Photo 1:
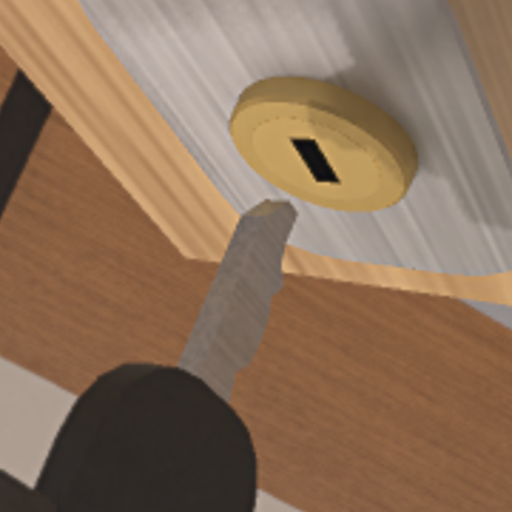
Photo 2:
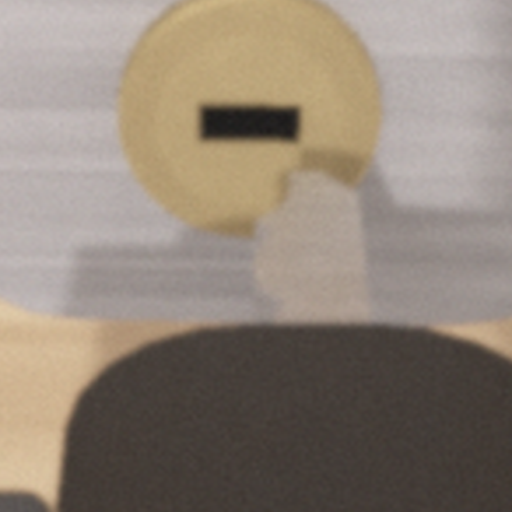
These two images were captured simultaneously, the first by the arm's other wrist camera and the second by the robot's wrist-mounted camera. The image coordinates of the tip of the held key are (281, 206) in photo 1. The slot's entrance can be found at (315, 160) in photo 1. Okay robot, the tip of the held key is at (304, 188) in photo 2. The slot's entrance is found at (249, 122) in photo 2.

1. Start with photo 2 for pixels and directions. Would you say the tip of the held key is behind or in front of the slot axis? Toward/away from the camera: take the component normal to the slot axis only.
behind
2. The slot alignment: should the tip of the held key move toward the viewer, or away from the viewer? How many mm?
1.5 mm toward
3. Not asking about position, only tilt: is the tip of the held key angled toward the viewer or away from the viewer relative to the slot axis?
toward
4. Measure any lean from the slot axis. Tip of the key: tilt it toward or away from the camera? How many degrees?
Away, 2.0°
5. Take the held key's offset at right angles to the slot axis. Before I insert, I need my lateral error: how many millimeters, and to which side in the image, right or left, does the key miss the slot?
3.5 mm, right
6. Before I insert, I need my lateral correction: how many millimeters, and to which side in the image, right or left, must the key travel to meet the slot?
3.5 mm, left
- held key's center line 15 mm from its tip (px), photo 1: (218, 357)
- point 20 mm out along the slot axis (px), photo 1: (227, 352)
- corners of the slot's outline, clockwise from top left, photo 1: (288, 136), (314, 138), (342, 183), (316, 181)
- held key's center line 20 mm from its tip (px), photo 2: (313, 362)
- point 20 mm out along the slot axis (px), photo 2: (252, 271)
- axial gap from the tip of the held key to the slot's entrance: 6.9 mm
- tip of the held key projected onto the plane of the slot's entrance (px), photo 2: (301, 140)
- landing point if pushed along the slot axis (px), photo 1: (313, 137)
